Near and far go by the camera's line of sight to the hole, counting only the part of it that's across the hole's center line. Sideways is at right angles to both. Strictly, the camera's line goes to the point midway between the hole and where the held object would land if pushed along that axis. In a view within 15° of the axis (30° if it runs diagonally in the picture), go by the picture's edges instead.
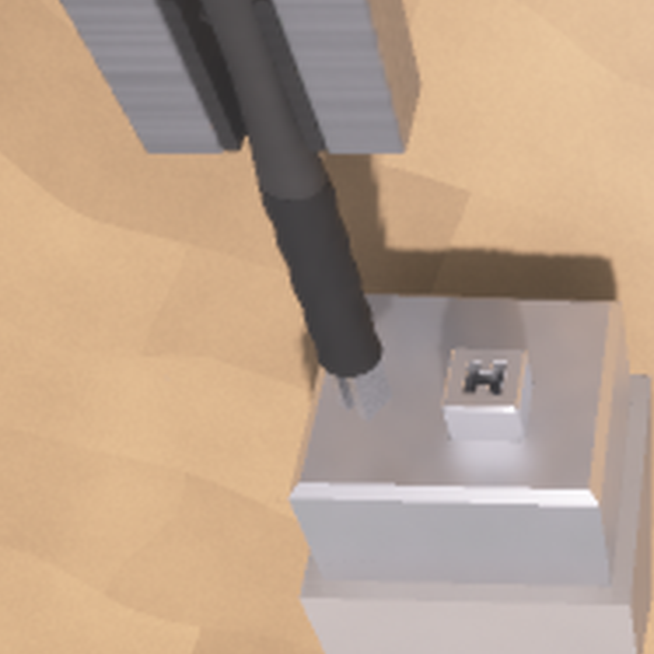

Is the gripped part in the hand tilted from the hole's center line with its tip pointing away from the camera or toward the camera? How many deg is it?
0.5° away
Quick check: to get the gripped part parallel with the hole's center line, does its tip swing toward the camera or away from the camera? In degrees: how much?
0.5° toward
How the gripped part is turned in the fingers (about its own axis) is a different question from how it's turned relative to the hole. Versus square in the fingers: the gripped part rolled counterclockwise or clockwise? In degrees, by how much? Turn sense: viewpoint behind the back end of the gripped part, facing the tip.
Hard to tell from this view: somewhere between 45.0° clockwise and 16.0° clockwise. A closer look or another angle would help.
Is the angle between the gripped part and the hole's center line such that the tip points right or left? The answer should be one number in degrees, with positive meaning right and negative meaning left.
-0.2
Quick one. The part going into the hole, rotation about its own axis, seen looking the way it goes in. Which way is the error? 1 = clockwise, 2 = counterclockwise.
1
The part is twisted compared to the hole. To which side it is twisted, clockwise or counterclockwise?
Clockwise
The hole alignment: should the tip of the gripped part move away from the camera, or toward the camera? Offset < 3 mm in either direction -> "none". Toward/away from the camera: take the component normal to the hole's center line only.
none
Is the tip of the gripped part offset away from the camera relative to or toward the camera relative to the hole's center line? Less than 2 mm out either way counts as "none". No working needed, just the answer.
none
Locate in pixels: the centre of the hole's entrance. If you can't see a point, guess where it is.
(484, 377)
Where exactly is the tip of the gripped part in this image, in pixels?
(366, 402)
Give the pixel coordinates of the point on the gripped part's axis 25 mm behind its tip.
(328, 285)
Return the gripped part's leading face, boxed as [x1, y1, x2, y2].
[340, 382, 392, 421]
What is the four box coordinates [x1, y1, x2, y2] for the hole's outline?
[463, 362, 505, 393]
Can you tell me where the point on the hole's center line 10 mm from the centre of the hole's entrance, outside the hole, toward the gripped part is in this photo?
(474, 334)
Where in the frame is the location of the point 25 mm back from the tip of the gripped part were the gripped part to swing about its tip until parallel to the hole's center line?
(327, 284)
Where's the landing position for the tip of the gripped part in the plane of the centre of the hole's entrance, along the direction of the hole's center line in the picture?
(371, 417)
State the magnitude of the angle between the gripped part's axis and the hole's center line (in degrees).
0.6
